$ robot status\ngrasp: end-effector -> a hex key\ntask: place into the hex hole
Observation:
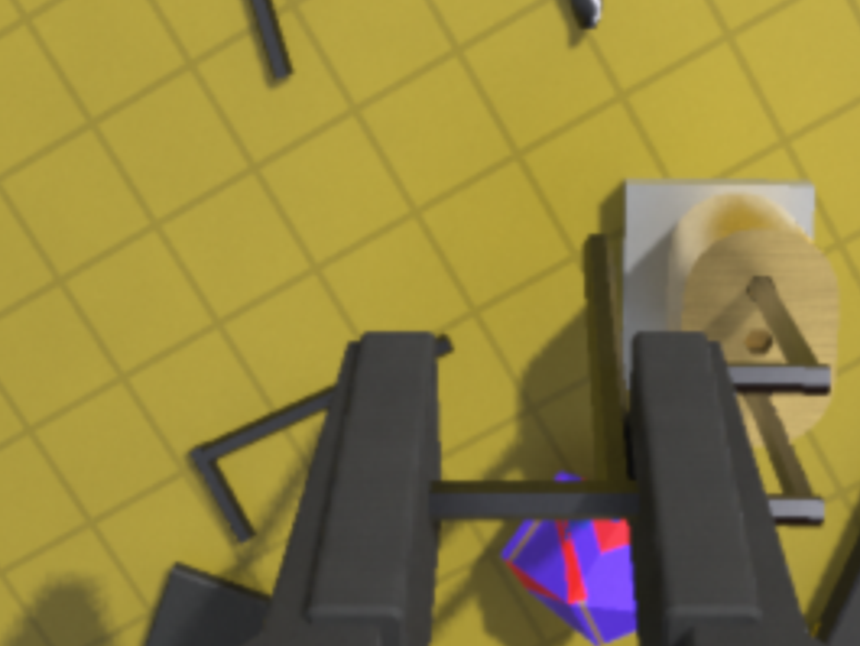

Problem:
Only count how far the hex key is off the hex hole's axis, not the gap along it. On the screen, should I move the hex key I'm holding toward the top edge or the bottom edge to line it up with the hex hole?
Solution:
bottom
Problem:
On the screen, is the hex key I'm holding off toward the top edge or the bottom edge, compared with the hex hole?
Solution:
top
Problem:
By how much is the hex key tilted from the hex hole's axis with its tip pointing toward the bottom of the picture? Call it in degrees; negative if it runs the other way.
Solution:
-17
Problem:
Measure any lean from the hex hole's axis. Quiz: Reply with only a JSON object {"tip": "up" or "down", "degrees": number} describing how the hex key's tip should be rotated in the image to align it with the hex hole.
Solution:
{"tip": "down", "degrees": 17}
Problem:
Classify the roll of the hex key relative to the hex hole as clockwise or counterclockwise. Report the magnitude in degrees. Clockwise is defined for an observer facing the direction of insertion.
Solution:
Unclear from this view: probably between 4° clockwise and 27° counterclockwise. A closer look or another angle would help.
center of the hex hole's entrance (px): (759, 342)
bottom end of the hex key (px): (596, 244)
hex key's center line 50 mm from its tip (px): (617, 497)
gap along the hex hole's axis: 3.0 cm
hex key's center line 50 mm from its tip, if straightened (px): (604, 351)
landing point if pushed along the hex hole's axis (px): (594, 204)
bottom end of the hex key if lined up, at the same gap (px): (788, 403)
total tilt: 17°
